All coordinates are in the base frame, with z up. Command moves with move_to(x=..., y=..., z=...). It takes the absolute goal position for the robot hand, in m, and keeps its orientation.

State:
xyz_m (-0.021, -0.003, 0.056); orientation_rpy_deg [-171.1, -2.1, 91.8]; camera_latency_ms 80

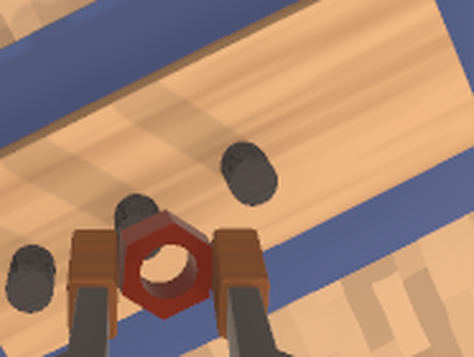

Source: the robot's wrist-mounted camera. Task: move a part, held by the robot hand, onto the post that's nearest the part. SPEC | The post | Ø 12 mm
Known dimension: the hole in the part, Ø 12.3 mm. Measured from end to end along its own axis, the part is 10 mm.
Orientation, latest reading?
[-171.1, -2.1, 91.8]
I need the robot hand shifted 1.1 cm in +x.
move_to(x=-0.010, y=-0.003, z=0.056)
